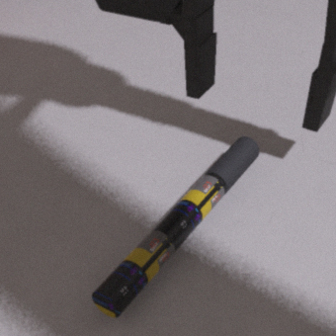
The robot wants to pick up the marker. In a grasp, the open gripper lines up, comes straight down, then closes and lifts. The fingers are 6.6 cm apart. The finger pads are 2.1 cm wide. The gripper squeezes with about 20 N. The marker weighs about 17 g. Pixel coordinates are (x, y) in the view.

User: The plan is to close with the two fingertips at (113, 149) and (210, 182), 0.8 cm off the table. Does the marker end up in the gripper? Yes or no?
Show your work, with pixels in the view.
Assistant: Way in: a finger hits the marker at (224, 163).
Answer: No
